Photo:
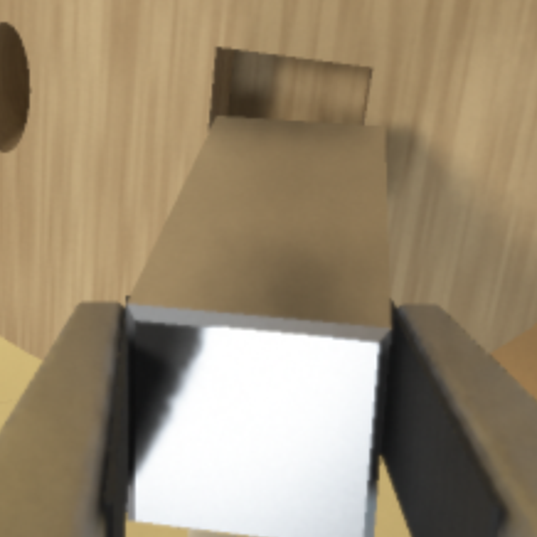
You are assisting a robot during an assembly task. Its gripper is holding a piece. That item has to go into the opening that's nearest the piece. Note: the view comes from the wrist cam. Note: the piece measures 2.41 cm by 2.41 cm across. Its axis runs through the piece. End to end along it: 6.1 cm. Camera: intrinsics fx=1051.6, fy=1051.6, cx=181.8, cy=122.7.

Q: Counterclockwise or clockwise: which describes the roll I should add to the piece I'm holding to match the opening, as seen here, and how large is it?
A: Clockwise, 5°.
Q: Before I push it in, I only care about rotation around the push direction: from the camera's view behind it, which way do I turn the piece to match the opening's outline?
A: Clockwise
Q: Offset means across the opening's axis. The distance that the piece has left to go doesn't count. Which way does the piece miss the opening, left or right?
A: right
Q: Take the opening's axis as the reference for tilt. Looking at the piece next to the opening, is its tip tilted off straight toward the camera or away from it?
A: Its tip is tilted off away from the camera.
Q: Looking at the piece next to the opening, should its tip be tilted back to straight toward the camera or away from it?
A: Its tip should be tilted back toward the camera.
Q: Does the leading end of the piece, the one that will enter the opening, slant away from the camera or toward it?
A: away
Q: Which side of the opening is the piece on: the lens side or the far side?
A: the far side
